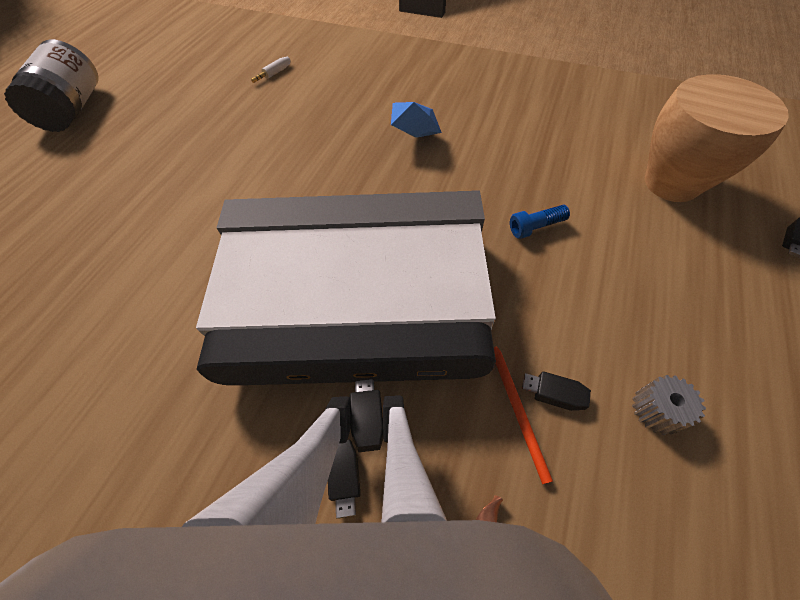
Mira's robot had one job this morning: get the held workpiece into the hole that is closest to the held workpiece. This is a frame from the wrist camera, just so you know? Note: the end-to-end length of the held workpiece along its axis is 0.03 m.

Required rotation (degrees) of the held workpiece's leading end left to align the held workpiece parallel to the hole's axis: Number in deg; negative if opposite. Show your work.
Leading end at (364,381)
20 mm back along its center line: (367,424)
If it were straight, that would be at (363,428)
The difference has a component of 4.1 px right
At about 2.47 px/mm, that's 4.1 / 2.47 = 1.7 mm
Its tail end leans asin(1.7 / 20) = 5° that way, so its leading end points left
=> -5
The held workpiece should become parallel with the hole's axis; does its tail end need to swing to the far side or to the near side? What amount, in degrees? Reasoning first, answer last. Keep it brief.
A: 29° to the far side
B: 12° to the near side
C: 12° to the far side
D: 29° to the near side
Leading end at (364,381)
20 mm back along its center line: (367,424)
If it were straight, that would be at (363,428)
The difference has a component of 2.6 px to the near side
At about 0.6 px/mm, that's 2.6 / 0.6 = 4.3 mm
Its tail end leans asin(4.3 / 20) = 12° that way, so its leading end points to the far side
=> C
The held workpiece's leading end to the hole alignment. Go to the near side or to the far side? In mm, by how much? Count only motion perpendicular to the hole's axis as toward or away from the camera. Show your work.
Leading end at (364,381), hole at (364,375)
Gap along the axis ≈ 4.8 mm
Pushed straight in, it lands at (364,370)
Its miss has a component of 4.5 px to the near side
Scale that way ≈ 0.8 px/mm
Offset = 4.5 / 0.8 = 5.6 mm
=> 5.6 mm to the far side
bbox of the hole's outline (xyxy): [355, 373, 374, 376]
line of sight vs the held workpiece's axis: 58°
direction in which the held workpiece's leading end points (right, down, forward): [-0.12, -0.72, 0.68]
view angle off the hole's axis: 70°
